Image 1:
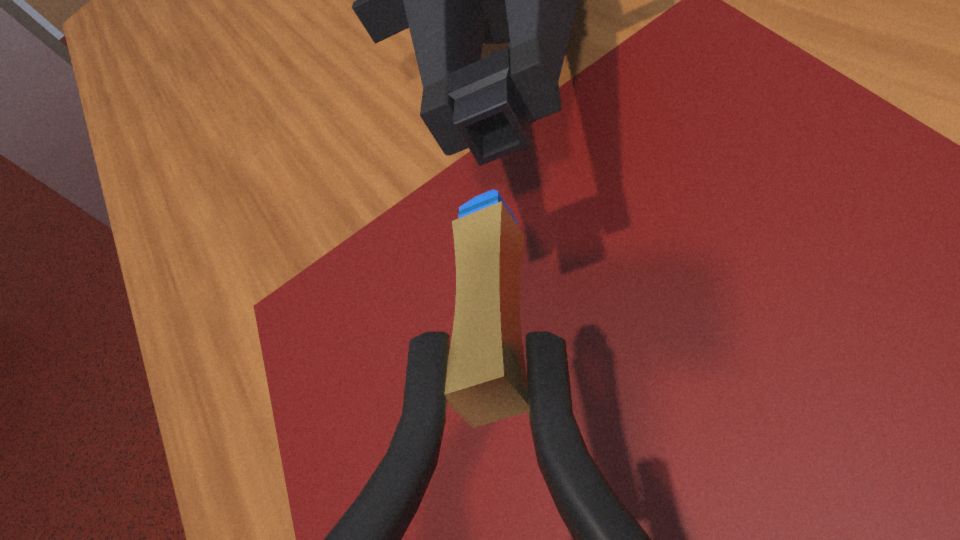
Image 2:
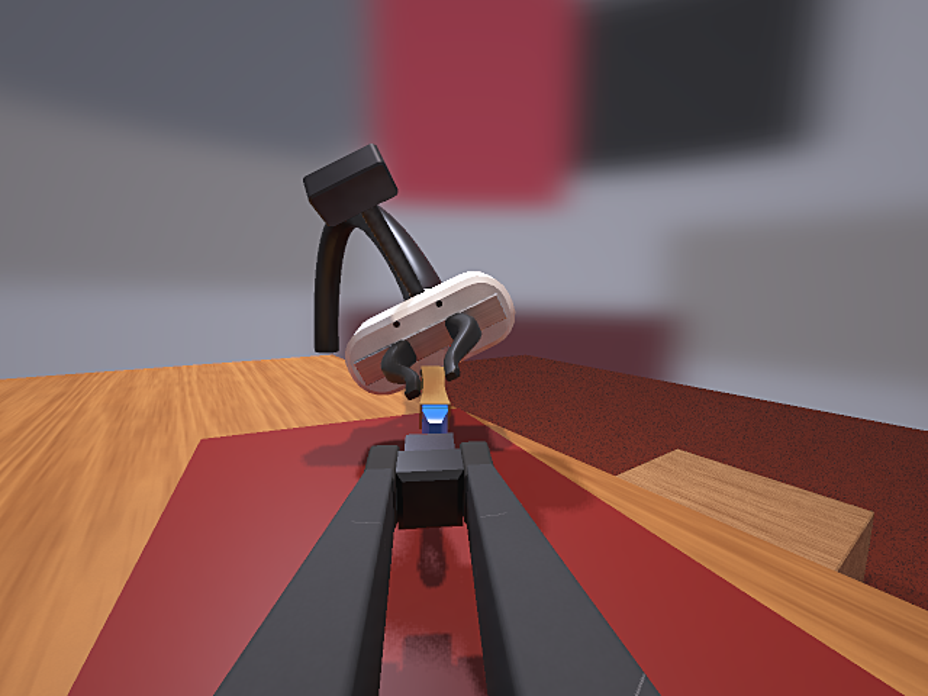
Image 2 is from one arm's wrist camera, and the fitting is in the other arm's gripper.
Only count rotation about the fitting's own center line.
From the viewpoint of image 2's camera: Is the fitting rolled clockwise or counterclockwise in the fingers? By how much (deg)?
Clockwise, 28°
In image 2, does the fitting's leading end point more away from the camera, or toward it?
Toward
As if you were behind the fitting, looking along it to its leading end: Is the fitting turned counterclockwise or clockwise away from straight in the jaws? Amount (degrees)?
Counterclockwise, 28°
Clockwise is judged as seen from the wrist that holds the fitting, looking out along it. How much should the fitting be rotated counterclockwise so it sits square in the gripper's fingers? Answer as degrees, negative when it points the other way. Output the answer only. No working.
-28
